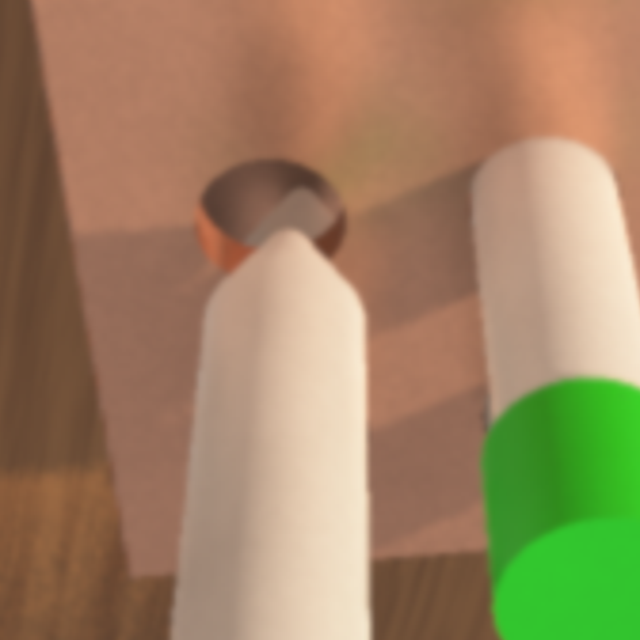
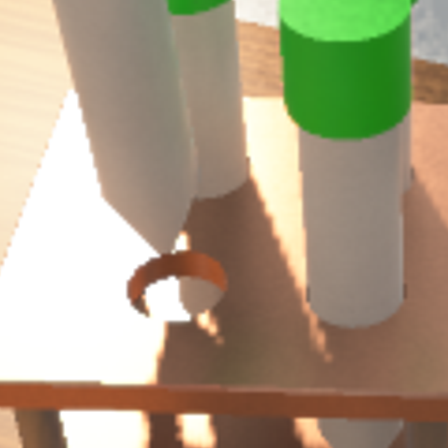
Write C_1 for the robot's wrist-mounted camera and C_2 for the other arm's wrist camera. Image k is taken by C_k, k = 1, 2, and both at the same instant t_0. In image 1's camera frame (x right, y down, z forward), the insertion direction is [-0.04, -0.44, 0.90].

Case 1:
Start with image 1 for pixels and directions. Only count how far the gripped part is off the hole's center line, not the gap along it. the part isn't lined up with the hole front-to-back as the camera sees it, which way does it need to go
back, away from the camera
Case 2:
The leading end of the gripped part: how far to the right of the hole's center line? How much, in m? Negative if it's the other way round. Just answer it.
0.001
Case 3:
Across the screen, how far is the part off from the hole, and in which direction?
1 mm to the right
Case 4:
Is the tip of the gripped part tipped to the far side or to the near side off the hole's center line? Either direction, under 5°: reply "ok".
ok
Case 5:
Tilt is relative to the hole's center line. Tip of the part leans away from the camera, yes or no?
Yes
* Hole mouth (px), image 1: (270, 222)
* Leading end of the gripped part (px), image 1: (287, 245)
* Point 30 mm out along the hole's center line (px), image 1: (257, 507)
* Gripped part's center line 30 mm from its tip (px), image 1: (275, 525)
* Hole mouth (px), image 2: (176, 285)
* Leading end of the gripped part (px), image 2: (164, 246)
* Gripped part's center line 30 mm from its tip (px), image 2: (116, 30)
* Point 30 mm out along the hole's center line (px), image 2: (146, 77)
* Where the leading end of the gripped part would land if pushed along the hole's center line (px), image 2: (168, 275)
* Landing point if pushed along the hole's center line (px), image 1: (289, 207)
